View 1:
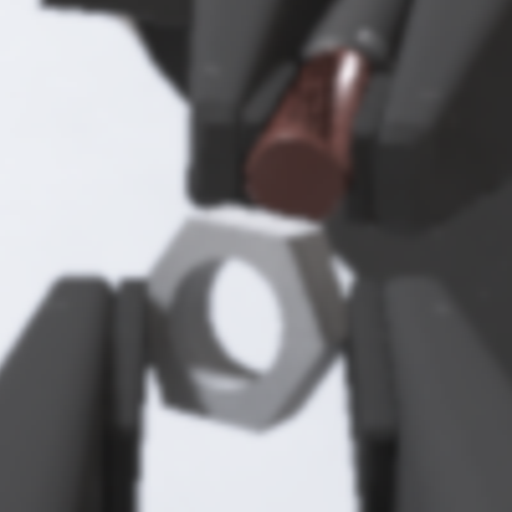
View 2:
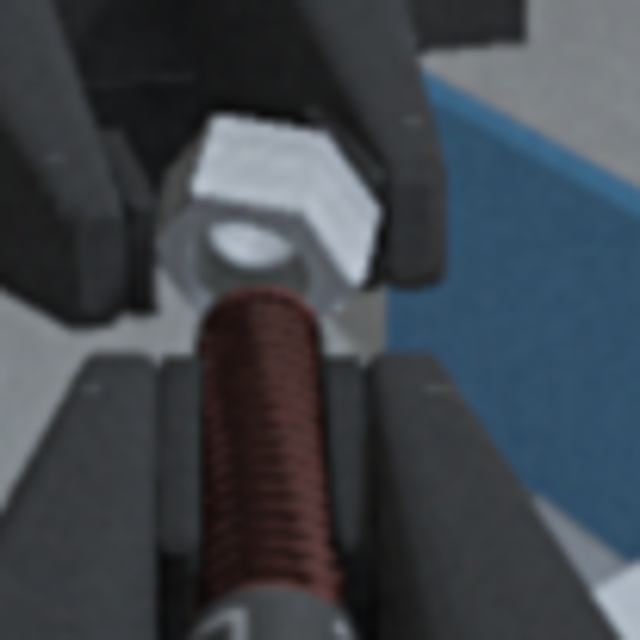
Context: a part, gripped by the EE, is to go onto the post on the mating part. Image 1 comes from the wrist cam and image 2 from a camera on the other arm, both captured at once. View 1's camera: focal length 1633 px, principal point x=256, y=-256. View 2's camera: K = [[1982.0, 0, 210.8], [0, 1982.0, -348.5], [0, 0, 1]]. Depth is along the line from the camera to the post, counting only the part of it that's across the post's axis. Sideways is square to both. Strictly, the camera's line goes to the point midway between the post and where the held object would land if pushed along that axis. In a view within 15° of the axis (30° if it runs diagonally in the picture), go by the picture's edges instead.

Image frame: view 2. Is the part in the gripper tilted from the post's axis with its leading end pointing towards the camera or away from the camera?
Away
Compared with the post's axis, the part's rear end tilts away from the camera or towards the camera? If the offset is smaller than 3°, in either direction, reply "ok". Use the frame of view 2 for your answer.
Towards
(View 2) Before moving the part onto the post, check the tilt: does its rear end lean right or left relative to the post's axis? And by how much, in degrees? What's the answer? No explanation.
Right, 15°
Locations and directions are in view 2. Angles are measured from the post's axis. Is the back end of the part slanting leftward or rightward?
It slants rightward.
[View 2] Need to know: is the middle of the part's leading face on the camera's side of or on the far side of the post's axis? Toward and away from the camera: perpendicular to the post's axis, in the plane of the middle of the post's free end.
Far side
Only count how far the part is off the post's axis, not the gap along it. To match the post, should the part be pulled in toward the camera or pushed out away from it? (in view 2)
Pulled in
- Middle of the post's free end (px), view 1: x=294, y=182
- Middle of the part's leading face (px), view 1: x=264, y=308
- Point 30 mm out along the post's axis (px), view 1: x=206, y=365
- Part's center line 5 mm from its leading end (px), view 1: x=234, y=319
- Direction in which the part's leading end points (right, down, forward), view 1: [0.42, 0.17, 0.89]
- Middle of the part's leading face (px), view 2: x=249, y=269
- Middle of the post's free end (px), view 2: x=259, y=337
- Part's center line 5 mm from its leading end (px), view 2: x=266, y=211
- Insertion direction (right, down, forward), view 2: [0.00, 0.32, -0.95]
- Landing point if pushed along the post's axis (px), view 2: x=252, y=399
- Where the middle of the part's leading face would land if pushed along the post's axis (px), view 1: x=296, y=237
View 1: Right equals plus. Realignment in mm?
-1.9 mm
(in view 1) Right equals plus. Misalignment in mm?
1.9 mm
